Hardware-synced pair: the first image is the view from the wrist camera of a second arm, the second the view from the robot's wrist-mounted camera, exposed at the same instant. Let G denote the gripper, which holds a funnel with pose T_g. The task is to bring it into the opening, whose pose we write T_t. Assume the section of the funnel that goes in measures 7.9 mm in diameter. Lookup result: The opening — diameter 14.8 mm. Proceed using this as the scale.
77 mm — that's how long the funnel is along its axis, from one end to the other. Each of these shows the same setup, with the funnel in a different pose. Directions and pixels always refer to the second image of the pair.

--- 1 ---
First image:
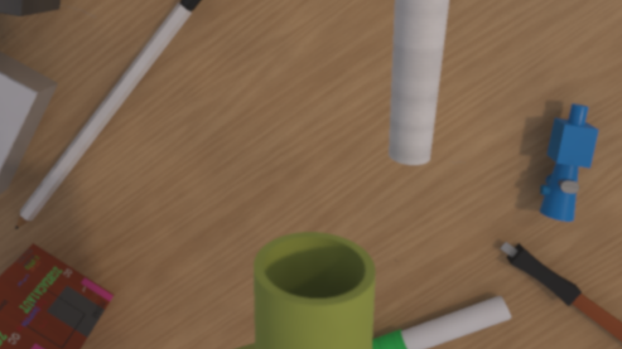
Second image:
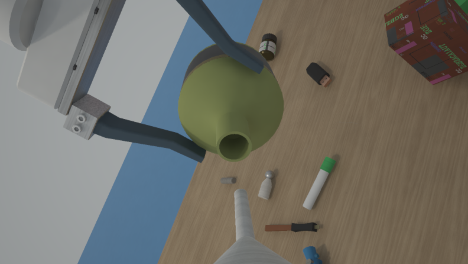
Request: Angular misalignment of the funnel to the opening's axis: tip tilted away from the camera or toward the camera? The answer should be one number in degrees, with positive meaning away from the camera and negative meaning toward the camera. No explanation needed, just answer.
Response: -1.6
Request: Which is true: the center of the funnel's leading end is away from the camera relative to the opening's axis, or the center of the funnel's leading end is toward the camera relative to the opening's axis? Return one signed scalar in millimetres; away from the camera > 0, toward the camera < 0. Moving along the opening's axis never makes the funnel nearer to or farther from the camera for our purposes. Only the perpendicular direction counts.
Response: 20.0
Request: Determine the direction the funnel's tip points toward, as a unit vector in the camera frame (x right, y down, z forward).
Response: [-0.01, -0.47, 0.88]

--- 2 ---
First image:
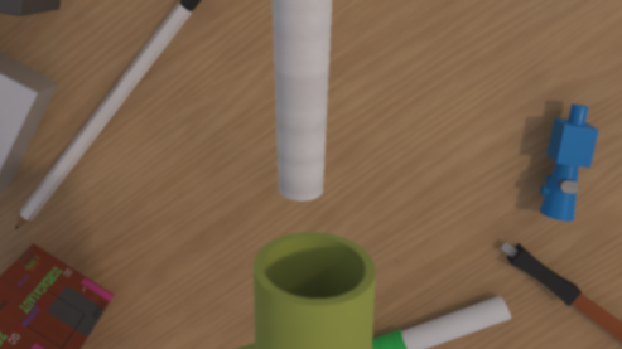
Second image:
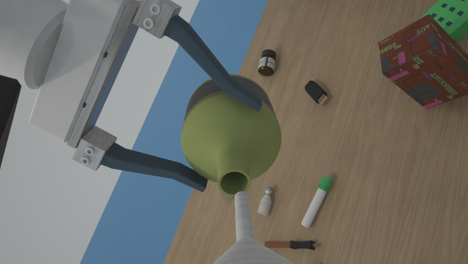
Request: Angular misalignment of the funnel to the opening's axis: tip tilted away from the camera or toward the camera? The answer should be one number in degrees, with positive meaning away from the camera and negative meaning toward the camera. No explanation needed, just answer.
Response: -0.2
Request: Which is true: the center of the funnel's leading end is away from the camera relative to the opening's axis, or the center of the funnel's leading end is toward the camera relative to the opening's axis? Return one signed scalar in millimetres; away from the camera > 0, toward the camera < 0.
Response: -0.3
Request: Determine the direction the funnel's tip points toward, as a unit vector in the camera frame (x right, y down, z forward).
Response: [0.00, -0.44, 0.90]

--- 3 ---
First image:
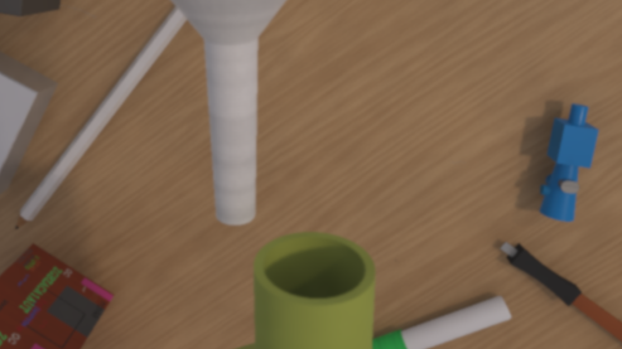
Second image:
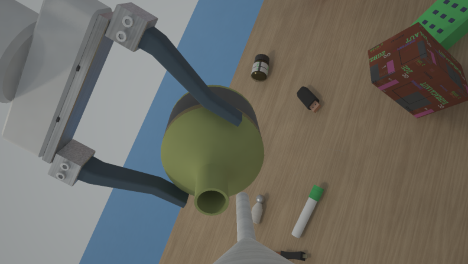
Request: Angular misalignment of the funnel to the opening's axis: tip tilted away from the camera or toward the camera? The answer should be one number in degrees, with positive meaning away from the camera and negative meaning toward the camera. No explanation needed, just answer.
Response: 0.0
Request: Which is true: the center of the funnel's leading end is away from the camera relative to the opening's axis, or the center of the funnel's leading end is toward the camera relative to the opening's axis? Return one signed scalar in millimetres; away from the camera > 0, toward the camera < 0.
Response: -4.0
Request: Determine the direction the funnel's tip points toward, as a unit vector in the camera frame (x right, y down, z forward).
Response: [0.01, -0.44, 0.90]

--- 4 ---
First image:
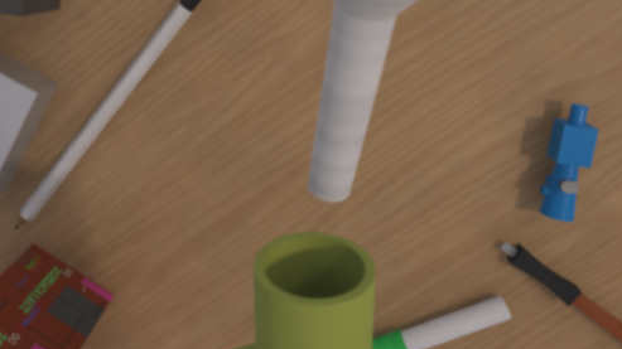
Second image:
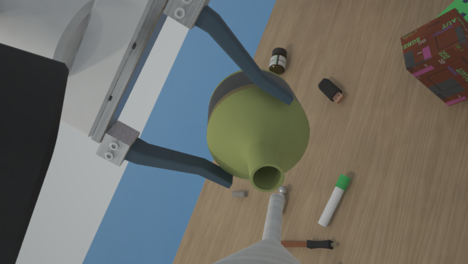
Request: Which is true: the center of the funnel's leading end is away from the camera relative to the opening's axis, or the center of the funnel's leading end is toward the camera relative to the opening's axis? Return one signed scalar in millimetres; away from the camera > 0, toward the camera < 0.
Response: 5.5
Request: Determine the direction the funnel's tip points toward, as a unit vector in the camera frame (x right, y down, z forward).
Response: [0.24, -0.43, 0.87]

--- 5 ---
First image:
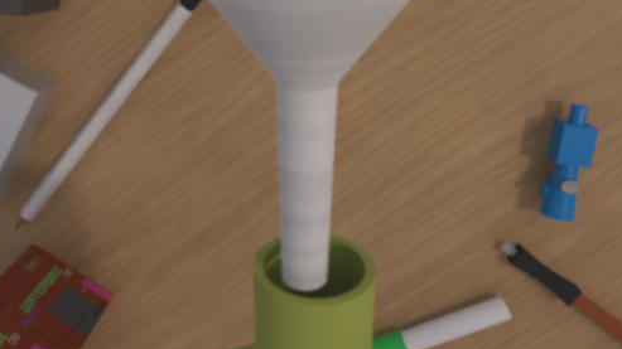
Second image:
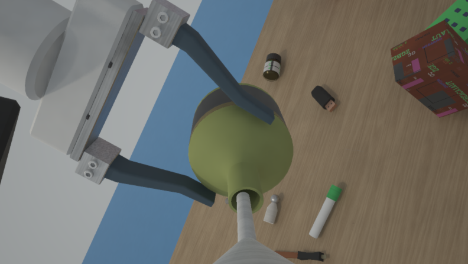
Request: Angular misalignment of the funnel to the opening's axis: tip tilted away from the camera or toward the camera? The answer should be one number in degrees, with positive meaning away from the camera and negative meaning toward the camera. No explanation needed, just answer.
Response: 0.0
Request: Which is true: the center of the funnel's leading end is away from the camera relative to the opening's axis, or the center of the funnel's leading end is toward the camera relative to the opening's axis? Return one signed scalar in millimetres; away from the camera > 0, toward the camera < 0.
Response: -2.8
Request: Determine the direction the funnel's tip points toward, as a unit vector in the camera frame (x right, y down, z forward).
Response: [0.01, -0.44, 0.90]
